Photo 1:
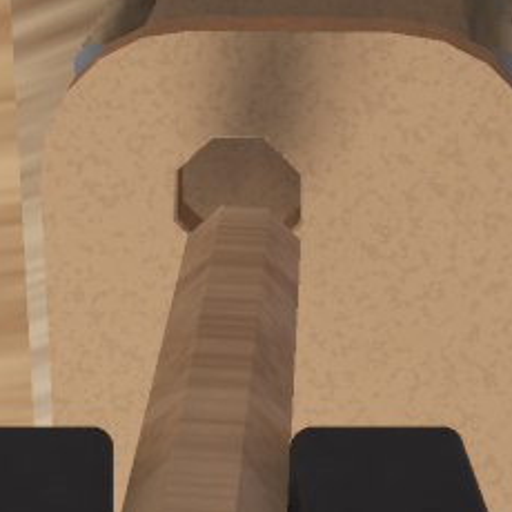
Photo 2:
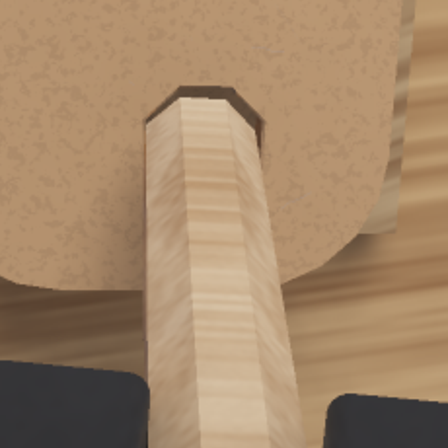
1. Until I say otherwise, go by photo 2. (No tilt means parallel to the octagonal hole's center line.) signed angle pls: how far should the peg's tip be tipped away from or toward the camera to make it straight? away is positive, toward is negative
+3°
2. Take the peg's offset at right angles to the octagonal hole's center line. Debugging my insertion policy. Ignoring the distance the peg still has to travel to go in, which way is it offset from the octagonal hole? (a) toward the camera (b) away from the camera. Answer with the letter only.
a
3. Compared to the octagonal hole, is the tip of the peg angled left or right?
Right.
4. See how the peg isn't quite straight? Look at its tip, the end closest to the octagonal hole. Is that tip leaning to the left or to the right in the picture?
Right
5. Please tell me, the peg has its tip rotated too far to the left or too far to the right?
Too far to the right.
